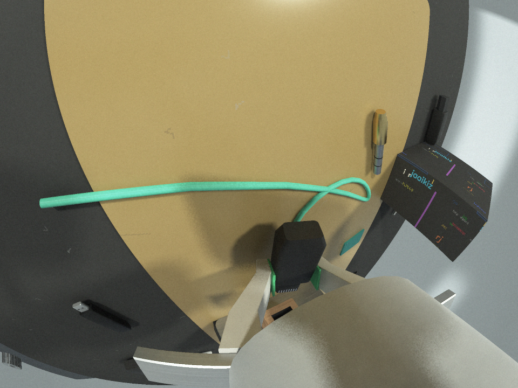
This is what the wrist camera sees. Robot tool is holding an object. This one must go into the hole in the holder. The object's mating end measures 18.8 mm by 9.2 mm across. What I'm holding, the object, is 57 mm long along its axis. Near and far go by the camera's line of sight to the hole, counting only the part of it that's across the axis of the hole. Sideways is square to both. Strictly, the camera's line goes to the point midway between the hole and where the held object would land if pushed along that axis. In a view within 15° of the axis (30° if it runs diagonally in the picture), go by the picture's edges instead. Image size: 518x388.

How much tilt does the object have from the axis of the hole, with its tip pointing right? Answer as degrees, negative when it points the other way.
3
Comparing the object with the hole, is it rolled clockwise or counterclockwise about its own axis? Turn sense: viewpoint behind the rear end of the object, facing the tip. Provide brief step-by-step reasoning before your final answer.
Across its tip, its midline runs from (271, 287) to (299, 284)
Matched to the hole, that would run from (273, 292) to (297, 280)
So it's rolled about 22° clockwise
So: Clockwise
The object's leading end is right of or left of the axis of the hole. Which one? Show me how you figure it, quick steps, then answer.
Tip at (285, 286), hole at (283, 315)
Gap along the axis ≈ 44.7 mm
Pushed straight in, it lands at (273, 310)
Its miss has a component of 11.3 px left
Scale that way ≈ 1.18 px/mm
Offset = 11.3 / 1.18 = 9.6 mm
So: Left
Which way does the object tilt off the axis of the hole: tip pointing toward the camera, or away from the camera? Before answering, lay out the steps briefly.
If it were straight, the object would be seen about 32° from end-on
It's seen about 28° from end-on
Its rear end leans 32 - 28 = 4° toward the camera, so its tip points away from the camera
So: Away
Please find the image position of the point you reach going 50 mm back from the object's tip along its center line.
(300, 239)
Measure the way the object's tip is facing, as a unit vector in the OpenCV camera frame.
[-0.04, 0.79, 0.61]
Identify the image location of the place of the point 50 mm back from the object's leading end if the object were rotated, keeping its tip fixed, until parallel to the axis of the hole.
(308, 236)
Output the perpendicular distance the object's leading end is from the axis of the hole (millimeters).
9.7 mm
